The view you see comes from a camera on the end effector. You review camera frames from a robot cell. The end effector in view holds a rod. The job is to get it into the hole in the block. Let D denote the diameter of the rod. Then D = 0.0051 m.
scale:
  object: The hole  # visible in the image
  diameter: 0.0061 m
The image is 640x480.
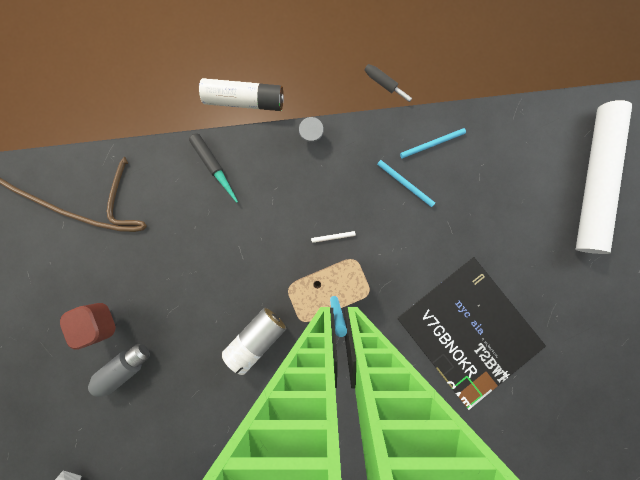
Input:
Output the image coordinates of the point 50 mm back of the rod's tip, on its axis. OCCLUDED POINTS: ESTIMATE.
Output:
(339, 322)
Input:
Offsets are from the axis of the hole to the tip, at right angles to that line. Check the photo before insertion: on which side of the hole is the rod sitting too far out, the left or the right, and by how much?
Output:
The right, 10.7 mm
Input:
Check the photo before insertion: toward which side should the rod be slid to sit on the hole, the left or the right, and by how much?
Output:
The left, 10.7 mm
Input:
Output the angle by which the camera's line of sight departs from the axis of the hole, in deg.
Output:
4°
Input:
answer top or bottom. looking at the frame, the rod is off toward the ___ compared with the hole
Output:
bottom
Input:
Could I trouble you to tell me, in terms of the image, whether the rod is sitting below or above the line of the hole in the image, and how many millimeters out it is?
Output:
Below, 5.2 mm
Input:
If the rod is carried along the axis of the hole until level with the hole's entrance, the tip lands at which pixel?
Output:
(331, 291)
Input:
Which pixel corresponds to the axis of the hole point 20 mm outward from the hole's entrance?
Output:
(317, 286)
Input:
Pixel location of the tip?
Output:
(334, 299)
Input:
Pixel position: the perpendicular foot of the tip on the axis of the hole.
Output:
(316, 291)
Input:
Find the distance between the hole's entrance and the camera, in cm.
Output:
24.9 cm
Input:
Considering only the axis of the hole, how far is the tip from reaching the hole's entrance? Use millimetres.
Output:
Can't tell exactly when looking along the axis: about 36 to 62 mm. A look from the side would settle it.
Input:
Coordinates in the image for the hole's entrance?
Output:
(317, 284)
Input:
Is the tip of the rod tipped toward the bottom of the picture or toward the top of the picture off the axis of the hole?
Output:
up
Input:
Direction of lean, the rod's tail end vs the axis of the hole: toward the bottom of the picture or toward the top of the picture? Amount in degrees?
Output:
down, 5°
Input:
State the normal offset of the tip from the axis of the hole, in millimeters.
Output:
11.9 mm
